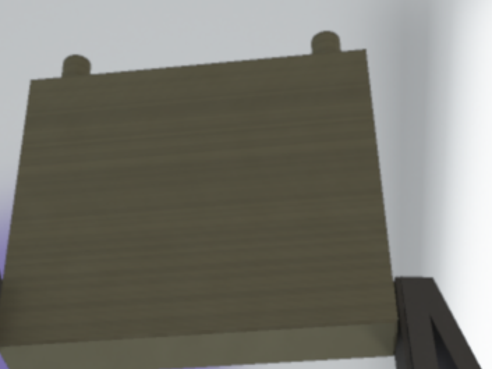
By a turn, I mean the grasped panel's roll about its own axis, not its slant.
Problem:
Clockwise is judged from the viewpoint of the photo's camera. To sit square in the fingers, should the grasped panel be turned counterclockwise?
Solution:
No
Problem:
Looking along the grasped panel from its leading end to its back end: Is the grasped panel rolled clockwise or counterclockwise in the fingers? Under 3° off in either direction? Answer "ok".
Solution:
Clockwise
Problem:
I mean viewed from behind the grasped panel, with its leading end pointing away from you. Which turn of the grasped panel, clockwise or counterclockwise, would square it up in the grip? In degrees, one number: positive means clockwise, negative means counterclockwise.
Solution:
8.4
